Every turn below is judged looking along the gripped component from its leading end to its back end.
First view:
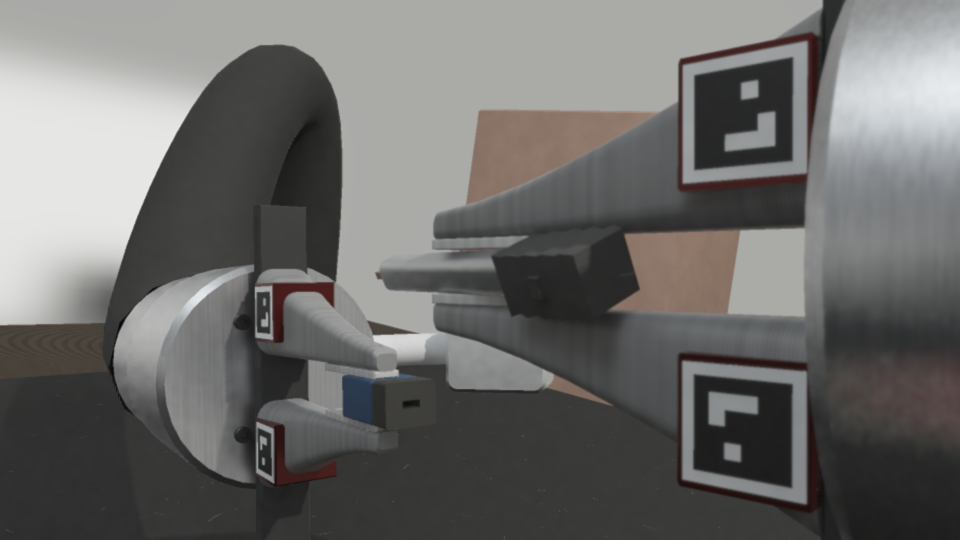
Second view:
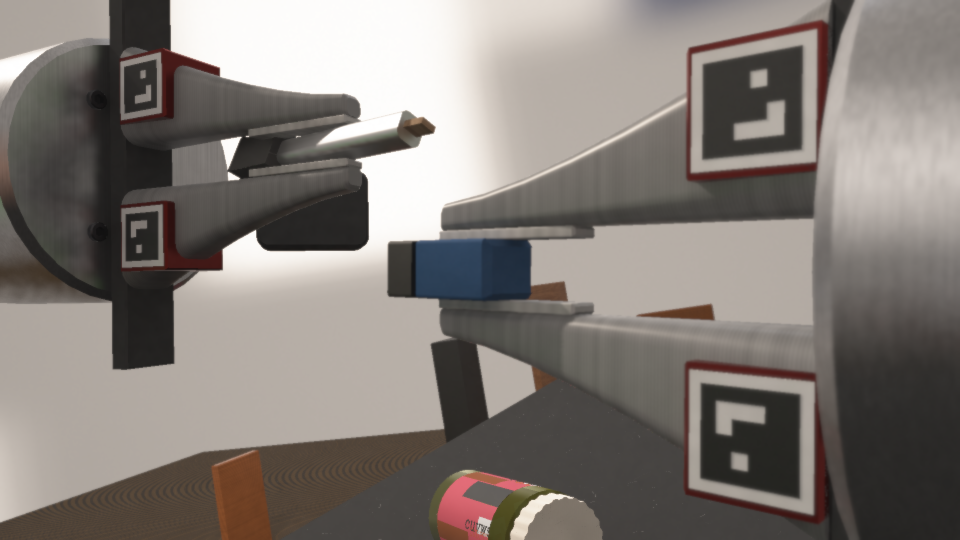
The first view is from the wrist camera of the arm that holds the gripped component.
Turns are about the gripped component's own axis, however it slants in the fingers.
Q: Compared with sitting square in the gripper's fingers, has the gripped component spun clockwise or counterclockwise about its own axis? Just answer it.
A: Clockwise
